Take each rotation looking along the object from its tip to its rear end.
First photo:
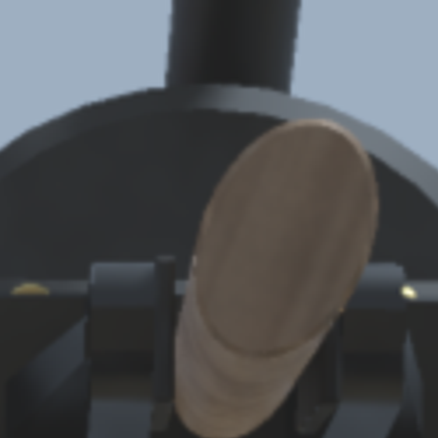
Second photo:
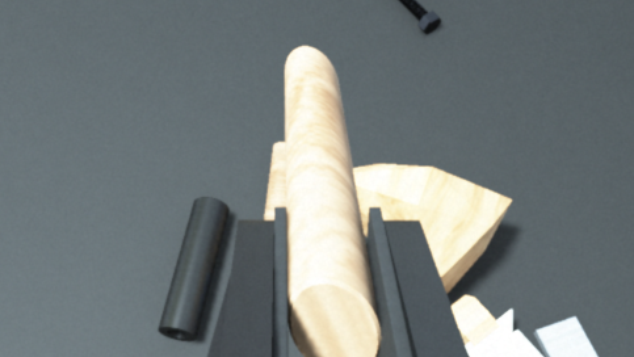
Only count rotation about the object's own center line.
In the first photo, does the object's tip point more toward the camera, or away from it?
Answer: toward
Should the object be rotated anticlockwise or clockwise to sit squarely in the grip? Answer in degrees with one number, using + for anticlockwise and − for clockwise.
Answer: 22
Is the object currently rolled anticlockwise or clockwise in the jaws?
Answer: clockwise
